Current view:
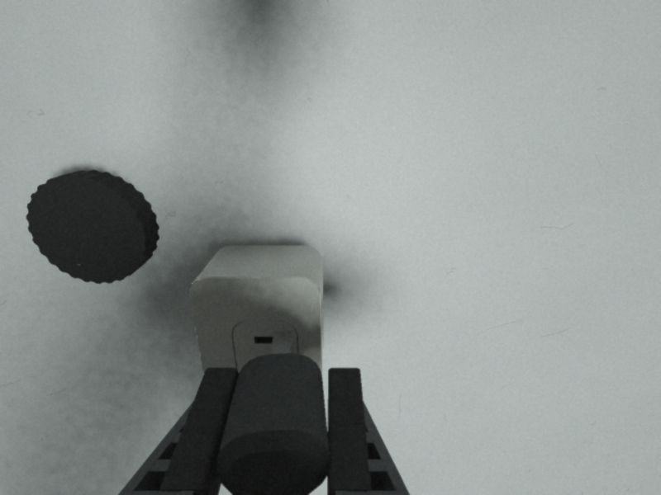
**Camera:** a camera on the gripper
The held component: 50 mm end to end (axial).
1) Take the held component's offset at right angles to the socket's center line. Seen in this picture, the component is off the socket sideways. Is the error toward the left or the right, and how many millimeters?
Toward the right, 5.6 mm
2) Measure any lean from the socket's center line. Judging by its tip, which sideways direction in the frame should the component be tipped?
Right
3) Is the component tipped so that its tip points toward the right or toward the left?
Its tip points toward the left.
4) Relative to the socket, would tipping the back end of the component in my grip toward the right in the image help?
No
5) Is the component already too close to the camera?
Yes
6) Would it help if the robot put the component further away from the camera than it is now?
Yes
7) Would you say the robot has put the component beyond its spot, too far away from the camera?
No
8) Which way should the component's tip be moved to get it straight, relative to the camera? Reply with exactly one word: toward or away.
toward
